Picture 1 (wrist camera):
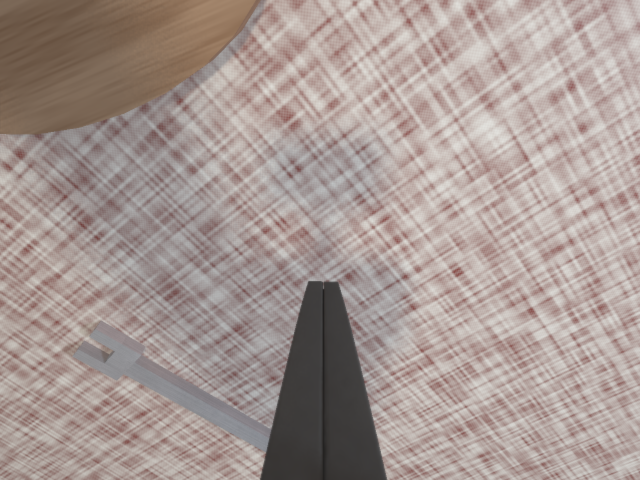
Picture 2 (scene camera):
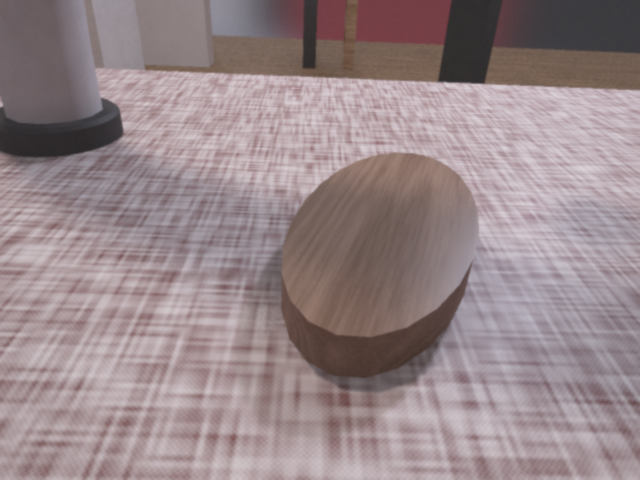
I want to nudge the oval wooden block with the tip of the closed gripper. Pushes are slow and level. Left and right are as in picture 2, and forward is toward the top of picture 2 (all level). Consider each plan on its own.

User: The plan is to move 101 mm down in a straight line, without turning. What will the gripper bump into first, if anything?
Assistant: Nothing

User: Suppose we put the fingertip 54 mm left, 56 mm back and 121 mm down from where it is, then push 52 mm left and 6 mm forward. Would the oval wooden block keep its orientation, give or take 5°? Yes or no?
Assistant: Yes

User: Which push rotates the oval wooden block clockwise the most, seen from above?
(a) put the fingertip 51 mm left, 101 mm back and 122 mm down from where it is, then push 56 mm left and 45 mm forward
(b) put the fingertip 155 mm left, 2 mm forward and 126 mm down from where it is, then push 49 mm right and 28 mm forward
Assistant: (b)

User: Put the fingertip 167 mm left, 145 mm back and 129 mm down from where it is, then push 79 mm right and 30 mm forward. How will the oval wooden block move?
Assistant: It slides, and turns counterclockwise by about 30° (seen from above).

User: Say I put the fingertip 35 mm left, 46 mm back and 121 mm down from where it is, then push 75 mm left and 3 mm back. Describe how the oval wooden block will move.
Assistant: It slides along with almost no turn.

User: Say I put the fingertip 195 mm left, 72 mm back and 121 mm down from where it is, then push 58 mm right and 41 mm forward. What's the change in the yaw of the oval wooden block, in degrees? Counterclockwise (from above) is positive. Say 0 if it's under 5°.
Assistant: -14

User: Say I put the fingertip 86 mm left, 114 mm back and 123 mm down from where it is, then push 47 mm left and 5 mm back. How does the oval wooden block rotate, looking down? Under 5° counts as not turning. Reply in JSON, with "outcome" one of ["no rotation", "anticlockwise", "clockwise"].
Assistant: {"outcome": "clockwise"}

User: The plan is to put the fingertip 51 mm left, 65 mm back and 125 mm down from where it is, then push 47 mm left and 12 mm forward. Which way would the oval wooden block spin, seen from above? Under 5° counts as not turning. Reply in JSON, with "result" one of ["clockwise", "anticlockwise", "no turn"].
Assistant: {"result": "no turn"}

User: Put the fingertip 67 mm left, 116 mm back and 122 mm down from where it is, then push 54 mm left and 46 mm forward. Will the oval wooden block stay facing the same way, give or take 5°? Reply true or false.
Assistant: false

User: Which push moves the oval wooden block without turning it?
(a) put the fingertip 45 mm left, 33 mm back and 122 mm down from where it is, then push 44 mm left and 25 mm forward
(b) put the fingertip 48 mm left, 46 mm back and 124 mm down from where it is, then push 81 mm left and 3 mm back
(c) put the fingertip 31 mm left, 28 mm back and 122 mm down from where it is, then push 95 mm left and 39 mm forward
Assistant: (b)
